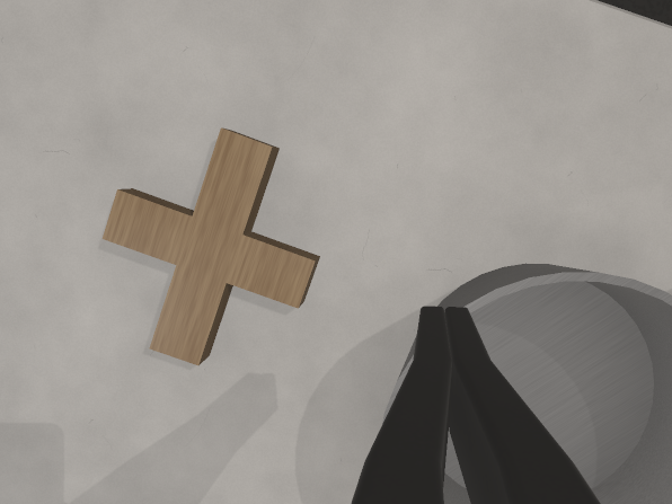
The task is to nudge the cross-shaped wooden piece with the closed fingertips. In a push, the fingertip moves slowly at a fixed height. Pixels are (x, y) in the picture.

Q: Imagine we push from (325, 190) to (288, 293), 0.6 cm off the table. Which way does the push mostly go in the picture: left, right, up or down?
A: down

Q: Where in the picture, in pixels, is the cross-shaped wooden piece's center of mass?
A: (214, 247)

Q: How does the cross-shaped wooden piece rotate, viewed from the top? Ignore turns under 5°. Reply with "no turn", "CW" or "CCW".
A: CW
